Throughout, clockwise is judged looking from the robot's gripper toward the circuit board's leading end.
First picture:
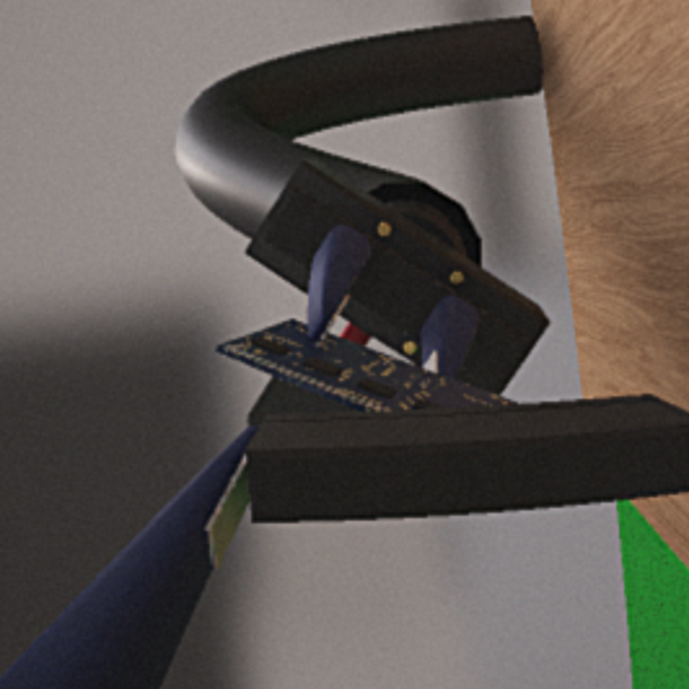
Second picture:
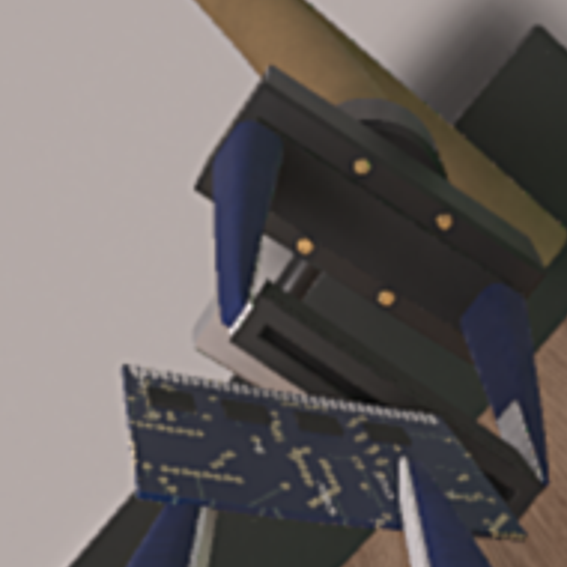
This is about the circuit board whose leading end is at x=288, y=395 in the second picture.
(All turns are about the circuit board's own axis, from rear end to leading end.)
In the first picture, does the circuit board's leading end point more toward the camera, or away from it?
Toward

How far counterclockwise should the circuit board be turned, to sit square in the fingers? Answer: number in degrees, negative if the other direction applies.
17

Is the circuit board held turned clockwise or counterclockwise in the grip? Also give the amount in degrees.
17° clockwise
